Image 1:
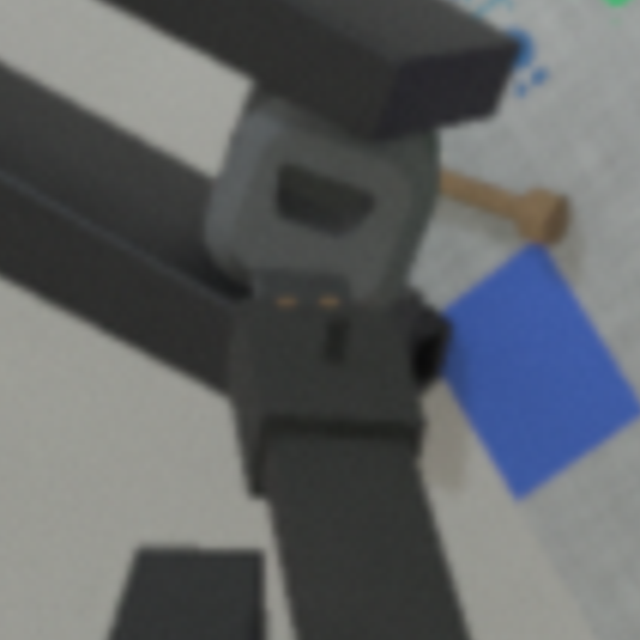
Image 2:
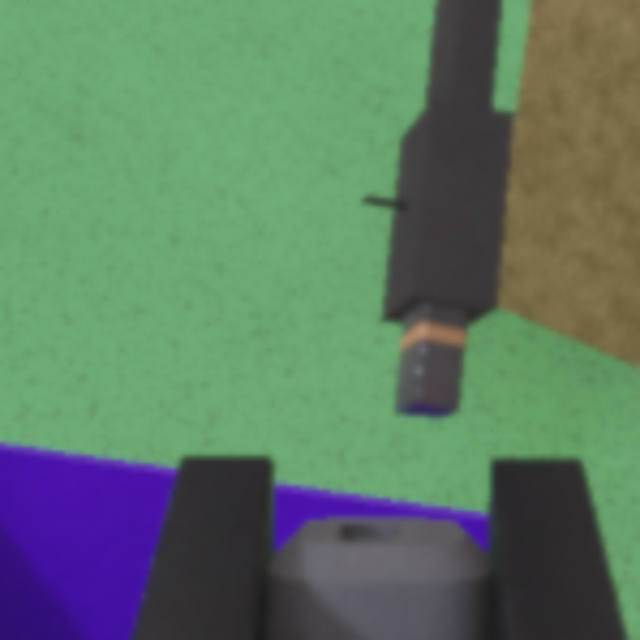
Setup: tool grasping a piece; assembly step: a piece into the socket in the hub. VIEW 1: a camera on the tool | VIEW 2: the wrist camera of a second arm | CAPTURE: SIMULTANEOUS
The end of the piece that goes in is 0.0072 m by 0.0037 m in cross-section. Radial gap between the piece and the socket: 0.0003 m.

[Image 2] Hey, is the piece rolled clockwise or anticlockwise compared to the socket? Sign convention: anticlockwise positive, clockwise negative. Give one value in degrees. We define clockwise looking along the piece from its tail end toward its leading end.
11

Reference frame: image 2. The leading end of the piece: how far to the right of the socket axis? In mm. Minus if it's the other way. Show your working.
Leading end at [427, 412], socket at [368, 531]
Gap along the axis ≈ 8.4 mm
Pushed straight in, it lands at [426, 531]
Its miss has a component of 58.0 px to the right
Scale that way ≈ 14.03 px/mm
Offset = 58.0 / 14.03 = 4.1 mm
So: 4.1

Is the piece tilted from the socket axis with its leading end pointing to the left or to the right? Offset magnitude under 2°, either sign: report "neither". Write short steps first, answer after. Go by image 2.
Leading end at [427, 412]
20 mm back along its center line: [453, 146]
If it were straight, that would be at [429, 134]
The difference has a component of 26.1 px to the right
At about 13.47 px/mm, that's 26.1 / 13.47 = 1.9 mm
Its tail end leans asin(1.9 / 20) = 5° that way, so its leading end points to the left
So: left

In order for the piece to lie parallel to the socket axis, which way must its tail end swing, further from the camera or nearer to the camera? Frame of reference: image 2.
nearer

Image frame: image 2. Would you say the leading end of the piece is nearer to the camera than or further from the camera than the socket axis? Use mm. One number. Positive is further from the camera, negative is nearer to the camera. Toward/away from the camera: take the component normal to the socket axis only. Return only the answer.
0.1
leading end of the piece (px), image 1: [295, 291]
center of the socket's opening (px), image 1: [320, 203]
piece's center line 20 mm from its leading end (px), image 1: [334, 446]
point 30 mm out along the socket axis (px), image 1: [299, 350]
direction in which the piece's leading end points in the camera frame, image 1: [-0.19, -0.38, 0.91]
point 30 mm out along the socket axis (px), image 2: [372, 112]
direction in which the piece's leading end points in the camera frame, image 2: [-0.10, 0.94, -0.32]
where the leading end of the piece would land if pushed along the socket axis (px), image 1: [301, 253]

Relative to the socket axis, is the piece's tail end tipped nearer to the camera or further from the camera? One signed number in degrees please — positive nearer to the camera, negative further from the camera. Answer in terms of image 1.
-8

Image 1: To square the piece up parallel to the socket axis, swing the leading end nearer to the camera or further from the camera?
further

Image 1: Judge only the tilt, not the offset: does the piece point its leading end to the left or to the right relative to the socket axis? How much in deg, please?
11° left

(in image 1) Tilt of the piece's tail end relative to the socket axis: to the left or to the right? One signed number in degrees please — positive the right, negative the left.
11
